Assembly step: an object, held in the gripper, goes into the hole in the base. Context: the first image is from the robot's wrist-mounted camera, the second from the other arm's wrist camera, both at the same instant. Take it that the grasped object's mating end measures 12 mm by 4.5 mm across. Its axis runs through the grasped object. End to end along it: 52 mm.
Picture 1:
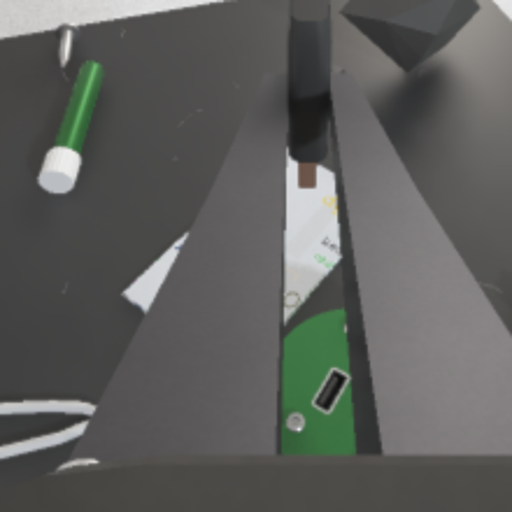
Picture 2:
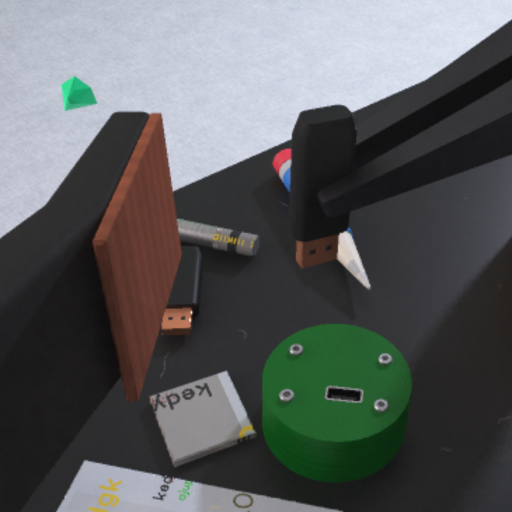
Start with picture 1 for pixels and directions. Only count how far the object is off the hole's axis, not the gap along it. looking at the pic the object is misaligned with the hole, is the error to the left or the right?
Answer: to the left
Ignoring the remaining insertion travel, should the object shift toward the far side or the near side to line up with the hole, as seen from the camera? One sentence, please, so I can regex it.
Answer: It should shift toward the near side.
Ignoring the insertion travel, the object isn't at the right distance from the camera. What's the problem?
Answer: It's too far from the camera.
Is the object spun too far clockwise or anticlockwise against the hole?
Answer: anticlockwise
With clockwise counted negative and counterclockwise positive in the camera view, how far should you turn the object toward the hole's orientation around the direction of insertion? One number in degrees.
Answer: -32°
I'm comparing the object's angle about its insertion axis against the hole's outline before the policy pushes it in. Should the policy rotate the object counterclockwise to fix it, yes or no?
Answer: No.
